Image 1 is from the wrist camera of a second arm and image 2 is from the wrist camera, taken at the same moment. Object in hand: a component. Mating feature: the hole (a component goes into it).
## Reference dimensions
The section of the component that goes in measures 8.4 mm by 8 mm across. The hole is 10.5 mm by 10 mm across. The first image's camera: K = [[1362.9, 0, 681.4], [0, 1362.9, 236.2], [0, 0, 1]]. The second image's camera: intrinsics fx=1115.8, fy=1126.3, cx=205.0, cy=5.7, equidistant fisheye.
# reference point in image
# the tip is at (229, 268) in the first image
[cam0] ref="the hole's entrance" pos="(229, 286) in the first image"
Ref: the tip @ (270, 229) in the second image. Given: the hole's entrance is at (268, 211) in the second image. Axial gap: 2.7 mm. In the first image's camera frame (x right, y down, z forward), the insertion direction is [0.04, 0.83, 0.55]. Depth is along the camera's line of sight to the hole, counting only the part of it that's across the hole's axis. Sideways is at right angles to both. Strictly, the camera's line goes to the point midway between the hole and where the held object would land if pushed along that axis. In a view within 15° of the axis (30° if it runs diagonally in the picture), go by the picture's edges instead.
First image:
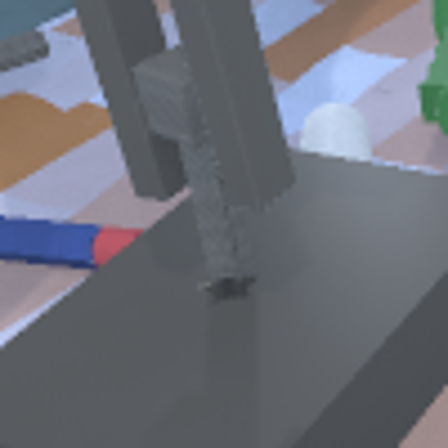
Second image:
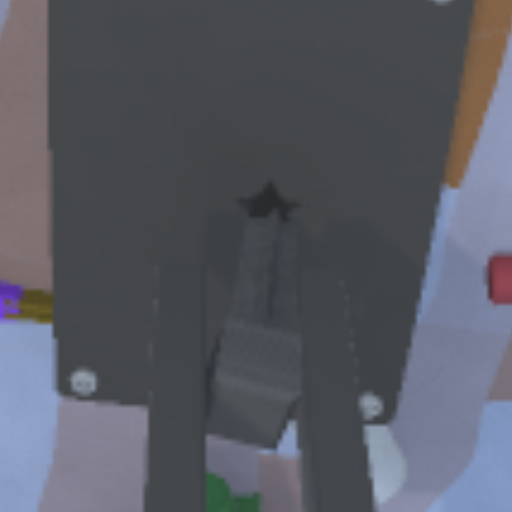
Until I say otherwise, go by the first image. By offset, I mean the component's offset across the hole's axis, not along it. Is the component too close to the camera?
No.
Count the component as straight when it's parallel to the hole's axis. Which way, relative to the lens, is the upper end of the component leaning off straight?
Toward the lens
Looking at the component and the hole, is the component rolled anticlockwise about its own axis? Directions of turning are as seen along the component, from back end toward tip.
No
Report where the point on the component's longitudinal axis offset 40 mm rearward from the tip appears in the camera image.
(185, 71)
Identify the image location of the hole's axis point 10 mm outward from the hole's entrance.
(216, 240)
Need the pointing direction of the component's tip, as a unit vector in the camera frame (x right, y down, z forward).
[-0.01, 0.82, 0.57]
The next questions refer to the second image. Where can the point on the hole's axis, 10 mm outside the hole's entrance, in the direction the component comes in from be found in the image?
(266, 248)
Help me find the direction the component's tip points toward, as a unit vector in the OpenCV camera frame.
[0.12, -0.40, 0.91]
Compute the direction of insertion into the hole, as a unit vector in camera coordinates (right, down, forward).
[0.07, -0.41, 0.91]
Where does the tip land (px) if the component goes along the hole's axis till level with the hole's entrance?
(270, 220)
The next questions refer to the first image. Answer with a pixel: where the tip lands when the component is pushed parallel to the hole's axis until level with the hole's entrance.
(232, 280)
